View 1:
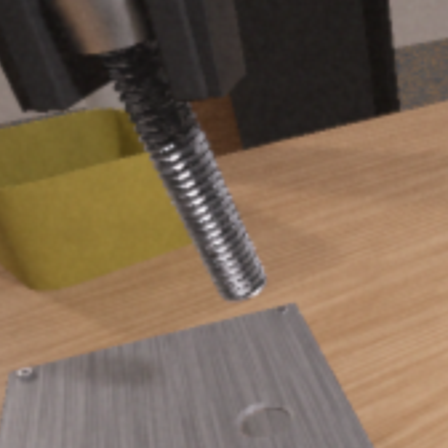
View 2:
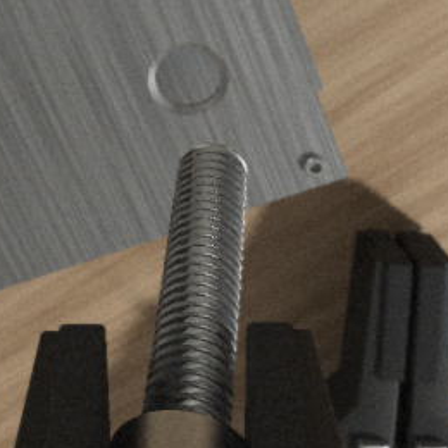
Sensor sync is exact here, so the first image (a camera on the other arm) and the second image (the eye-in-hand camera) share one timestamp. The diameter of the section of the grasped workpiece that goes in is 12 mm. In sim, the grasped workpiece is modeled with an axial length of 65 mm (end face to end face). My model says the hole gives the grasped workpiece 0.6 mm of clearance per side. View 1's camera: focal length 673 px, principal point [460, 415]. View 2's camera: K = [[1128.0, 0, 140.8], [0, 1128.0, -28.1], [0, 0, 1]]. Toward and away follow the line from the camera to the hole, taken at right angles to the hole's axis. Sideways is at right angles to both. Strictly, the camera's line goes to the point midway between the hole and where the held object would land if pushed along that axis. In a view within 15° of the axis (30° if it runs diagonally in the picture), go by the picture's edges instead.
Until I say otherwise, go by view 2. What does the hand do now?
Swing the grasped workpiece's tail end 7° to the right and 9° toward the viewer, pivoting on its tip. Shift the grasped workpiece 4 mm to the left and 2 mm away from the viewer. Then push it straight in.
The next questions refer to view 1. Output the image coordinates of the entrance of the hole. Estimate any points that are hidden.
[264, 418]
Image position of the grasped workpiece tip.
[244, 287]
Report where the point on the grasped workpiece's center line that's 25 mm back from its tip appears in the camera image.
[197, 190]
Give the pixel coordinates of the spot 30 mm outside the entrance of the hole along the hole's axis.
[235, 319]
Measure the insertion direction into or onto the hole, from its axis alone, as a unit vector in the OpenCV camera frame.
[0.05, 0.79, 0.61]
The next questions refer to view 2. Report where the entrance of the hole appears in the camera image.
[188, 79]
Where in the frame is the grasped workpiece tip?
[213, 168]
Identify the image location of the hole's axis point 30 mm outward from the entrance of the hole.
[191, 158]
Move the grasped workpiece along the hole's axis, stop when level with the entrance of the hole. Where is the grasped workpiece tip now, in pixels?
[205, 69]
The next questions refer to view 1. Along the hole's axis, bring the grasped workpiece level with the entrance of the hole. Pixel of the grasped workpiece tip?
[278, 412]
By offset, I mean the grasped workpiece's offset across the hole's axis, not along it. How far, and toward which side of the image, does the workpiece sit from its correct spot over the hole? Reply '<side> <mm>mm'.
right 4mm
